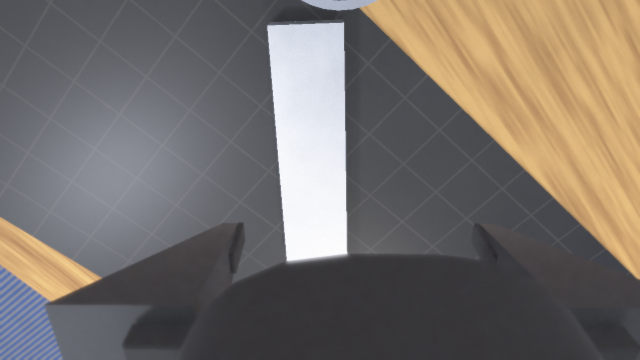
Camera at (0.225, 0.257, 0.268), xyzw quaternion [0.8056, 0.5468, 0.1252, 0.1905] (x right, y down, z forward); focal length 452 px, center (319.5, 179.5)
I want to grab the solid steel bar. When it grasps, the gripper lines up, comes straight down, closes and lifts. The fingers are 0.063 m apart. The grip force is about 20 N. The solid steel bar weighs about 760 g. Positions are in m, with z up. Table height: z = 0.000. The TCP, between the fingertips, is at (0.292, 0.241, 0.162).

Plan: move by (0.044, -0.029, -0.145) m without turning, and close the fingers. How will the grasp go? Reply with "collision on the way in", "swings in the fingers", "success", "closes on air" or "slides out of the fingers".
closes on air
